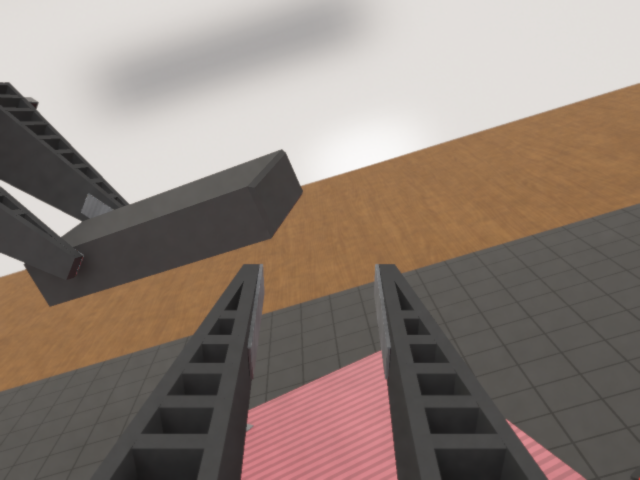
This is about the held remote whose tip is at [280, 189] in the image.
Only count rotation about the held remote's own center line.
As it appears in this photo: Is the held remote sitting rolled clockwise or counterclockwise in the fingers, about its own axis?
counterclockwise

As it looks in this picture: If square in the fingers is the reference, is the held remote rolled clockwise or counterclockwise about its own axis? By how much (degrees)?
16° counterclockwise

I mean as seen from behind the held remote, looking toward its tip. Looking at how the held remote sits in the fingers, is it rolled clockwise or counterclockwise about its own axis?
clockwise

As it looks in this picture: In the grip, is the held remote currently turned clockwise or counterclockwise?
counterclockwise
